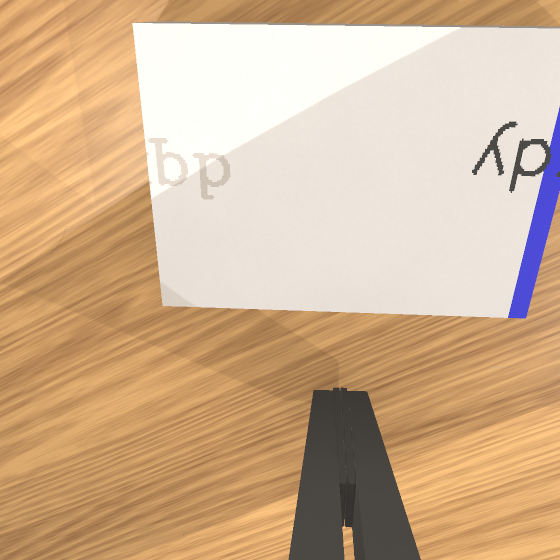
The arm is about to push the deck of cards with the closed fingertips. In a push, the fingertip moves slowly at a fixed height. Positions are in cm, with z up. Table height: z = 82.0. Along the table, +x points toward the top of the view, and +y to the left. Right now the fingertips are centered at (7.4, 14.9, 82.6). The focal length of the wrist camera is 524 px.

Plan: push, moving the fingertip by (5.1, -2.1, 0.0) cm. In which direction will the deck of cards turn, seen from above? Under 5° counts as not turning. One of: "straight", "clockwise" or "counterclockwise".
counterclockwise

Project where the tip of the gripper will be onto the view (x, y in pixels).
(439, 239)

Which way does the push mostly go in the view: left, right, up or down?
up

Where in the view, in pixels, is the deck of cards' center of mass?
(348, 175)

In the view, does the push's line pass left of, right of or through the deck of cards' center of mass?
Right of it
